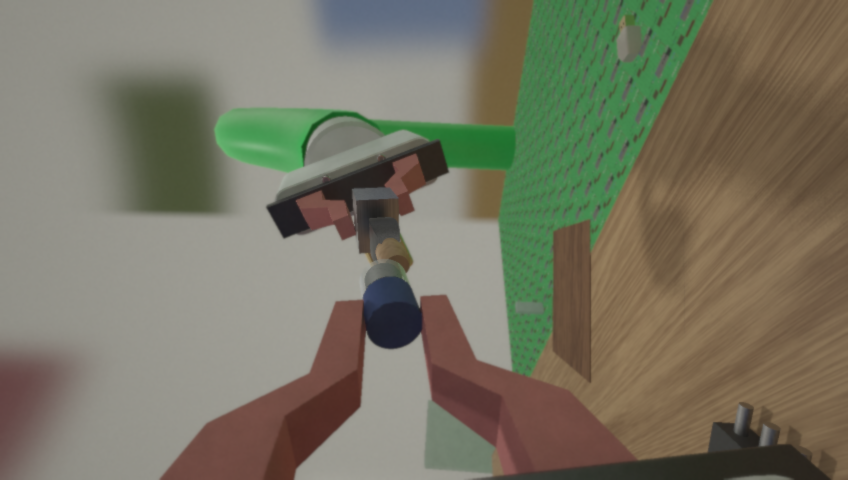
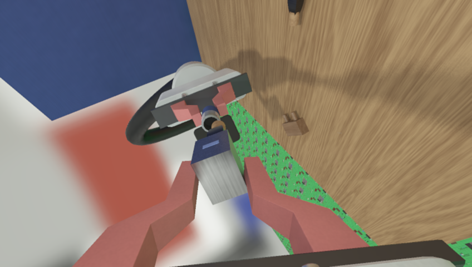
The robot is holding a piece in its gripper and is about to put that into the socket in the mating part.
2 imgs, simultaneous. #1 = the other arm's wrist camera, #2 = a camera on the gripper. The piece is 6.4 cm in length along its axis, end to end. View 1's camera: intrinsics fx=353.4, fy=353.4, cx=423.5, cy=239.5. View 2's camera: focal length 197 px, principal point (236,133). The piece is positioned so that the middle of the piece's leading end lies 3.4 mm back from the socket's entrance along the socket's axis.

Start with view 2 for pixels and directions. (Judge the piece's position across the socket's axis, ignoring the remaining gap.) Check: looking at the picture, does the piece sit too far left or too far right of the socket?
Too far right
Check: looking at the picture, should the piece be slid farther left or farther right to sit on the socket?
Farther left
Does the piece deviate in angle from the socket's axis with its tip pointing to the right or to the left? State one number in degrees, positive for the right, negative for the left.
2
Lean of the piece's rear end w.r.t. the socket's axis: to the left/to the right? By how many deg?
Left, 2 degrees
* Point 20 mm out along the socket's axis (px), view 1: (376,252)
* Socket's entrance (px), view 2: (211,124)
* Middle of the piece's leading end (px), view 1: (396,266)
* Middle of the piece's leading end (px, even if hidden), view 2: (218,125)
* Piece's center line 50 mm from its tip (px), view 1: (376,220)
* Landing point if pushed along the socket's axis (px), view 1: (398,271)
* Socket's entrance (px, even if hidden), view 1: (383,279)
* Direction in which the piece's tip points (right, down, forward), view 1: [0.25, 0.34, -0.91]
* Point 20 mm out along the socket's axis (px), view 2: (211,135)
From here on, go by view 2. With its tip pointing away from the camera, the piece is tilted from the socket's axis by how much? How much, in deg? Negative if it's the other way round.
2
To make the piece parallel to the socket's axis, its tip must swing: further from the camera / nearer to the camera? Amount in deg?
Nearer, 2 degrees
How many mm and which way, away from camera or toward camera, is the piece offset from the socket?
0.6 mm away from the camera.
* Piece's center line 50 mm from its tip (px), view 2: (220,161)
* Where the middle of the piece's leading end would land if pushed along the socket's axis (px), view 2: (218,124)
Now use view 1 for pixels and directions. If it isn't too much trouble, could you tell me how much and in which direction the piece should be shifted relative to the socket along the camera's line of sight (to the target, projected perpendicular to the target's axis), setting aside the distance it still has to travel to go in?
0.9 mm away from the camera
